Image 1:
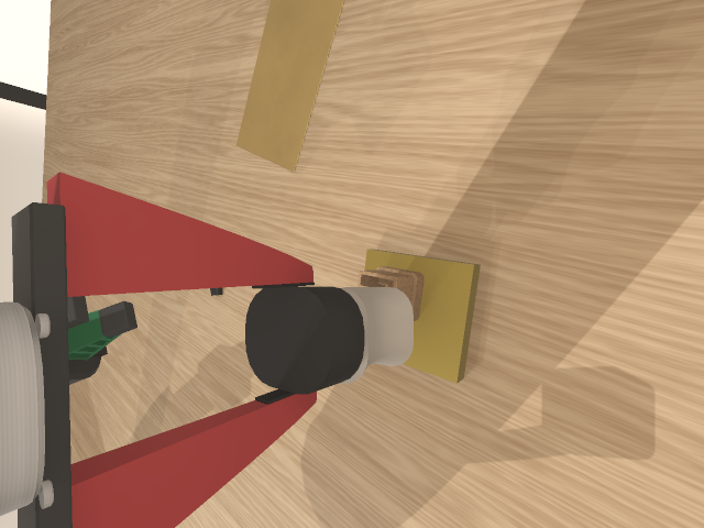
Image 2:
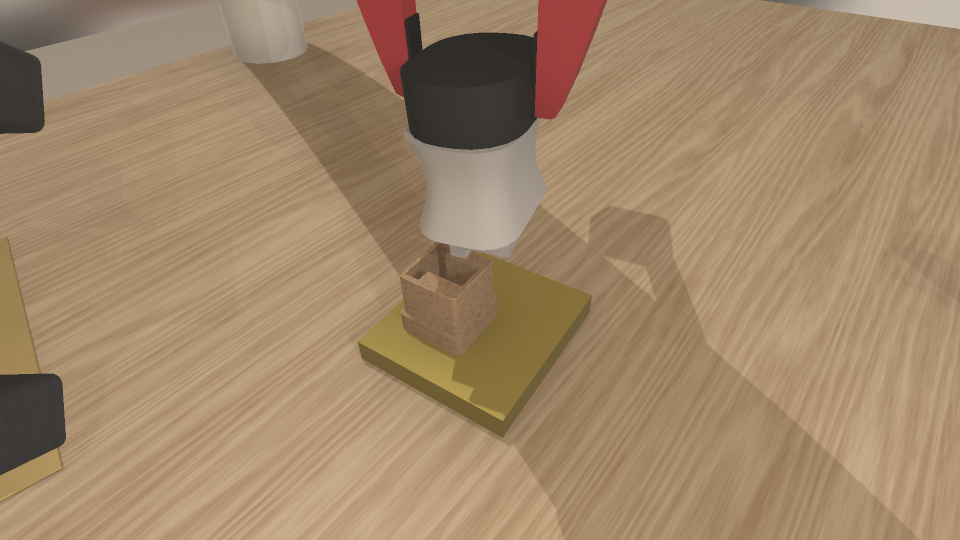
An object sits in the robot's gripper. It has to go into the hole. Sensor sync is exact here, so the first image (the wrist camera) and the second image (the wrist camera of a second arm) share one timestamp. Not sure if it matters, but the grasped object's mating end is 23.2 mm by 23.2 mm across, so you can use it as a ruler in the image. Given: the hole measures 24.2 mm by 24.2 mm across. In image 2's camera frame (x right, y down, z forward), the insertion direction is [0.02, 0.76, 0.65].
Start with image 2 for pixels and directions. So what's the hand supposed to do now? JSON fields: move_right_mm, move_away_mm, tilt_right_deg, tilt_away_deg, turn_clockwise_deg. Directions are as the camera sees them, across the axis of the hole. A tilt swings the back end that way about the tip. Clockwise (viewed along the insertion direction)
{"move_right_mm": -17.8, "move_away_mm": -5.6, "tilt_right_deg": 2, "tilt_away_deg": -1, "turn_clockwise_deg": 10}
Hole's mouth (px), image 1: x=374, y=296
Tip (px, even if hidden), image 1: x=387, y=321
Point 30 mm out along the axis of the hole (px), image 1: x=342, y=300
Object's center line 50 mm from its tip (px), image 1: x=328, y=330
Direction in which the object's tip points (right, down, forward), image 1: [0.60, 0.03, 0.80]
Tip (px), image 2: x=488, y=245
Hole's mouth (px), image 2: x=446, y=267
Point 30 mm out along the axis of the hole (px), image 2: x=440, y=207
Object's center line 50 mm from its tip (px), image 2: x=480, y=133
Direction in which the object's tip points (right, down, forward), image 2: [0.06, 0.77, 0.64]
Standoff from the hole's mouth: 0.6 cm
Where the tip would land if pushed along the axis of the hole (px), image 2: x=488, y=256
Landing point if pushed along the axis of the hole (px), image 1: x=393, y=319
